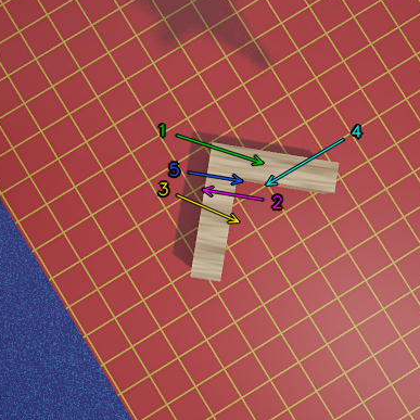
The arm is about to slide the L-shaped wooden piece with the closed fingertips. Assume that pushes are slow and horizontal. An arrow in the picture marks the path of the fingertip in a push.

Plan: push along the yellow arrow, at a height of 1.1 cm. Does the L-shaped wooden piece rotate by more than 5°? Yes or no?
Yes
